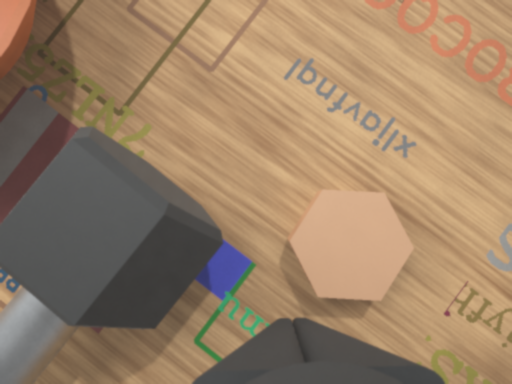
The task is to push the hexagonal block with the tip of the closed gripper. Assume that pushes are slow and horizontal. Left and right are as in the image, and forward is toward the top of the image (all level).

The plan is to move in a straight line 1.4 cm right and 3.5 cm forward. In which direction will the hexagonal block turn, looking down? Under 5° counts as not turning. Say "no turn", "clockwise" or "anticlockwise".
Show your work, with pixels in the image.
The push goes from [292, 335] to [327, 250].
In the image, it goes mostly up.
The center of mass is at [347, 242].
The push's line passes left of the center of mass.
Pushing up, left of the center of mass, turns it clockwise.
Answer: clockwise
